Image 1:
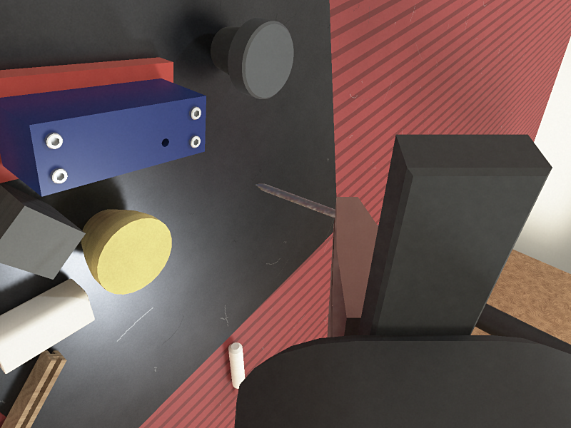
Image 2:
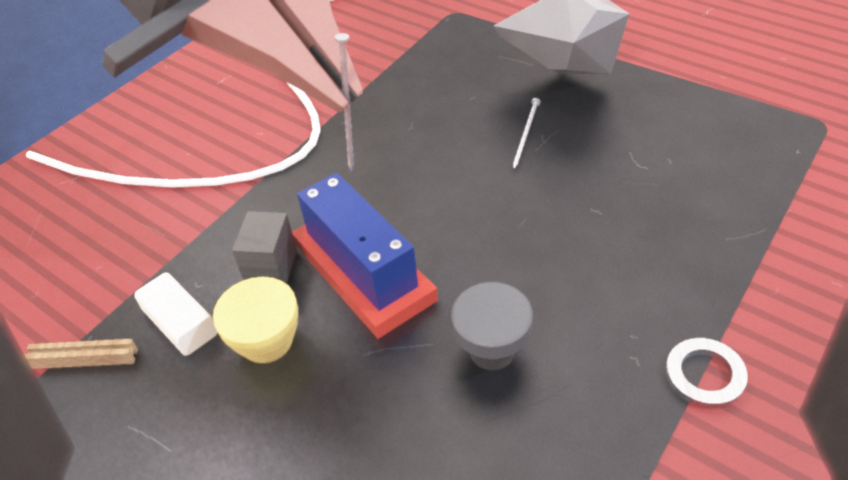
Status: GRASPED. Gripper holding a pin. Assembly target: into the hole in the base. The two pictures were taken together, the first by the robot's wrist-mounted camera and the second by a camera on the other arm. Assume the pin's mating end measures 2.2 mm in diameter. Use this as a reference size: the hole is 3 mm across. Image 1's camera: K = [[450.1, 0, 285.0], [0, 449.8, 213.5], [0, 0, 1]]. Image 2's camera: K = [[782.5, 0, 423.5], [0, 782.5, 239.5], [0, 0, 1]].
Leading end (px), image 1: (255, 184)
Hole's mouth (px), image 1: (165, 142)
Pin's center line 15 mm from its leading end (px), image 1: (292, 198)
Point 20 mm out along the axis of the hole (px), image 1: (203, 161)
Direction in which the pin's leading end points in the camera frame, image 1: [-0.74, -0.30, 0.60]
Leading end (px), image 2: (351, 171)
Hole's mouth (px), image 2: (362, 239)
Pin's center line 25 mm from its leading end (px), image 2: (347, 116)
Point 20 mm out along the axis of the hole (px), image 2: (356, 206)
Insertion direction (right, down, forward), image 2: [0.07, 0.67, 0.73]
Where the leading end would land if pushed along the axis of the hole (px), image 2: (365, 243)
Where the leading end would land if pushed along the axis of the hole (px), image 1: (171, 142)
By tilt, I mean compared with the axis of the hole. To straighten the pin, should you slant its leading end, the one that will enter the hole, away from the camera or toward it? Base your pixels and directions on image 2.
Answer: away
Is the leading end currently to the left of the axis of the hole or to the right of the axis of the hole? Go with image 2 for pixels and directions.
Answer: Right
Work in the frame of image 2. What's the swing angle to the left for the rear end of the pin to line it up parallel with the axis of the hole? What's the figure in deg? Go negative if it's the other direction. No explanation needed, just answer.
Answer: 5
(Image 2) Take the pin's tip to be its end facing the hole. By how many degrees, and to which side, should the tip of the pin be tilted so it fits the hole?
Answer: 5° to the right
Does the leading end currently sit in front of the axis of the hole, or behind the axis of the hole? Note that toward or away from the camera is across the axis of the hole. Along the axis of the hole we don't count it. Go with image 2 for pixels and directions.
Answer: In front
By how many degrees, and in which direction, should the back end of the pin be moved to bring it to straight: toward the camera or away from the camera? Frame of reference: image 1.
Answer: 5°, away from the camera
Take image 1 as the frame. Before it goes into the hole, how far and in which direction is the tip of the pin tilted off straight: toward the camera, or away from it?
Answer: 5° away from the camera
